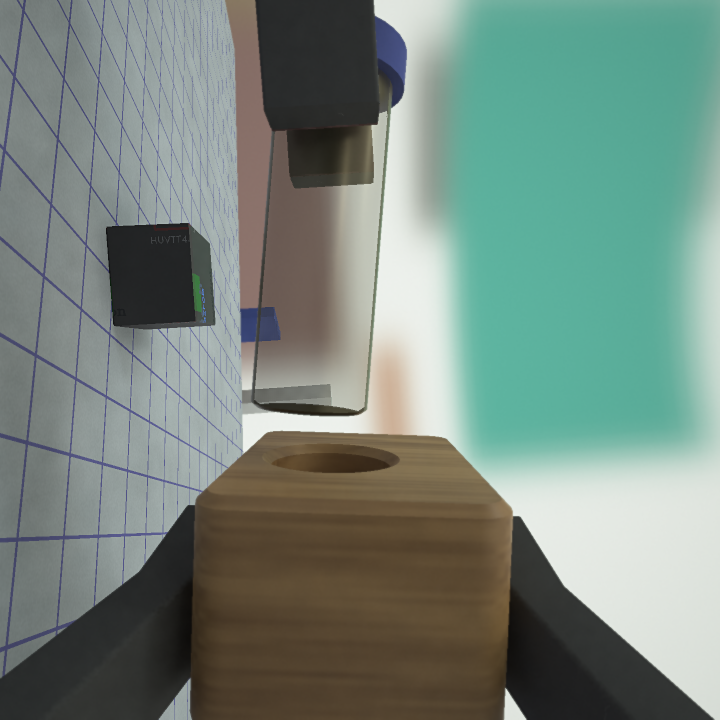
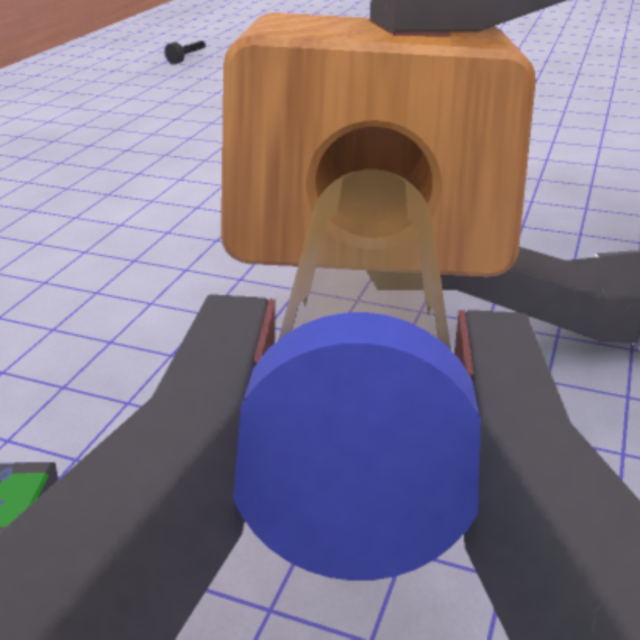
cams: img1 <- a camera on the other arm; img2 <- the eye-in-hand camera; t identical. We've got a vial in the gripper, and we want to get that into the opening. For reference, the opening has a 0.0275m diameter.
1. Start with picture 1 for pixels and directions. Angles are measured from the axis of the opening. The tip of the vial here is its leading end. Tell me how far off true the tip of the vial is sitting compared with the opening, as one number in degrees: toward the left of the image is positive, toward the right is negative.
3°
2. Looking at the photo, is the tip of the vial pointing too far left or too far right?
It's pointing too far left.
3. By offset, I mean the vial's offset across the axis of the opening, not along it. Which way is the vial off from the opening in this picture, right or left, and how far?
Left, 5 mm
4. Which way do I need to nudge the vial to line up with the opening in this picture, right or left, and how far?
Right, 5 mm
